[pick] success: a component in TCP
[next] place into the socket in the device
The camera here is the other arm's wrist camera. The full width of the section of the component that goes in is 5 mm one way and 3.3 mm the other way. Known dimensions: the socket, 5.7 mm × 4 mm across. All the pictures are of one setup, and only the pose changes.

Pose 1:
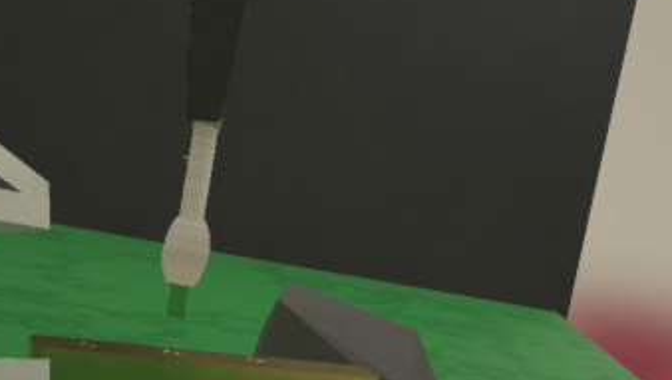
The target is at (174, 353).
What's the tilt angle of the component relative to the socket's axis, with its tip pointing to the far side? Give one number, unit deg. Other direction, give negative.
-21
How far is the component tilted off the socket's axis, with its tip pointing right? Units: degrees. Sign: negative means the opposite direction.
-1
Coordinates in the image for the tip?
(175, 316)
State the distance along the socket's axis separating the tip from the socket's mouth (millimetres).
9.8 mm

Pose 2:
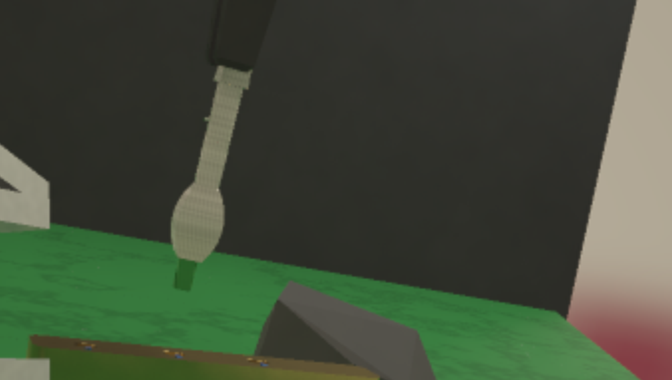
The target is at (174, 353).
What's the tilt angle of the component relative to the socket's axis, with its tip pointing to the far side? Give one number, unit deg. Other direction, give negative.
3
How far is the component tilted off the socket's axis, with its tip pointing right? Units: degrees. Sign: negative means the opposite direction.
-5
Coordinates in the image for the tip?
(181, 289)
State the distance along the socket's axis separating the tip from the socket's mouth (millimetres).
17.6 mm

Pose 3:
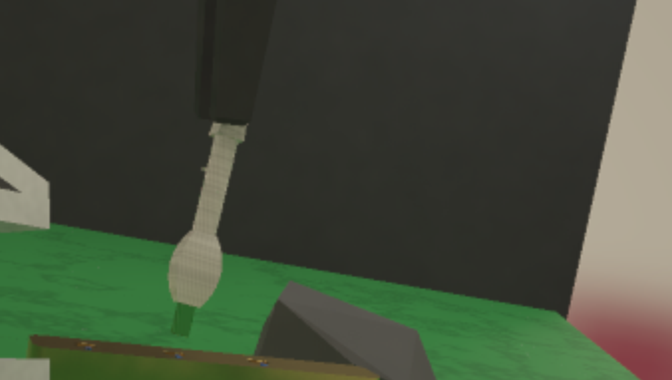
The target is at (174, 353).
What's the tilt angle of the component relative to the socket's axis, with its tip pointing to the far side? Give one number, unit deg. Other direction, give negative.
-12
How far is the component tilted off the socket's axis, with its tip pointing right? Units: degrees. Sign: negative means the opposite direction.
-5
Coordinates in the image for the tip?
(179, 335)
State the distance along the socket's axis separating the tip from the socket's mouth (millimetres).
5.0 mm

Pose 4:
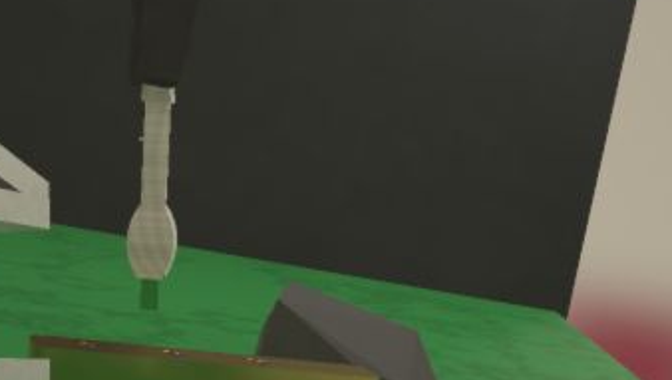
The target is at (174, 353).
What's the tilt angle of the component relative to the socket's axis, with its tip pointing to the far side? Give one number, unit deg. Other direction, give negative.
-1
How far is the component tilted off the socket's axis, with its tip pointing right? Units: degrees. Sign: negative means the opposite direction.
6
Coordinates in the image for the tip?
(149, 309)
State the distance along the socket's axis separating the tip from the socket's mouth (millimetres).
10.4 mm

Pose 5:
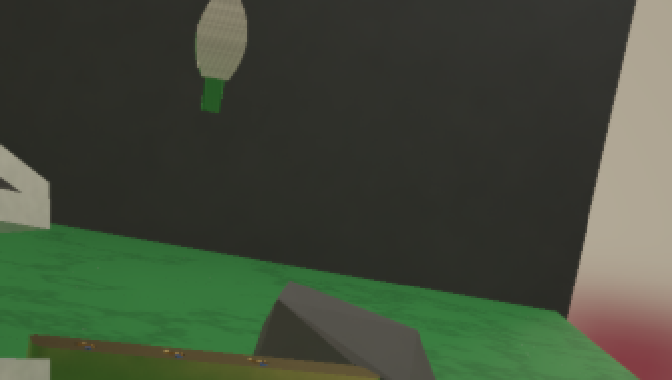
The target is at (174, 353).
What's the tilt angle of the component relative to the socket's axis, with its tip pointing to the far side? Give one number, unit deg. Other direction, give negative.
0
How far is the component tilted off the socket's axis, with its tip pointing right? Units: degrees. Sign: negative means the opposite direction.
0
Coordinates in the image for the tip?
(209, 111)
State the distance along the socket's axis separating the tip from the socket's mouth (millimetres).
66.3 mm
